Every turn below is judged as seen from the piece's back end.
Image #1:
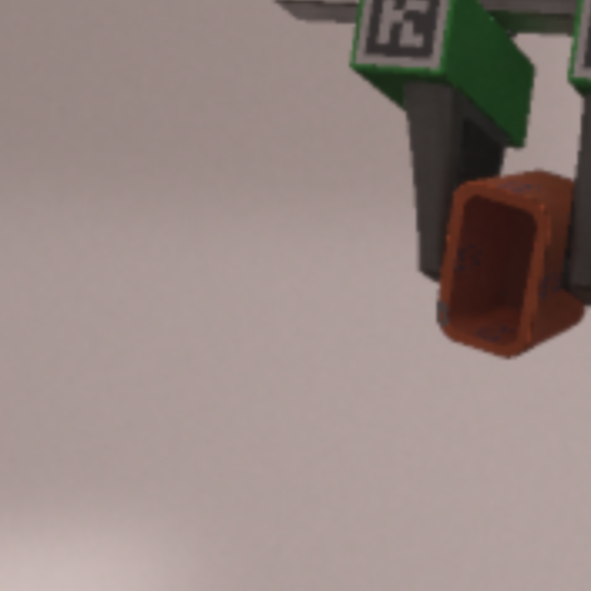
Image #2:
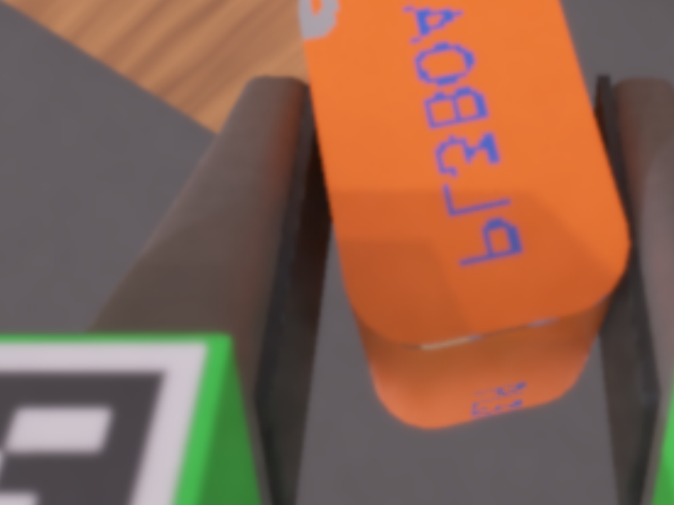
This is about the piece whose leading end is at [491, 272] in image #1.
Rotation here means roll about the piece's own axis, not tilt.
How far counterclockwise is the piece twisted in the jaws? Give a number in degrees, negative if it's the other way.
13
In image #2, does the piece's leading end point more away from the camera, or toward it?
Away
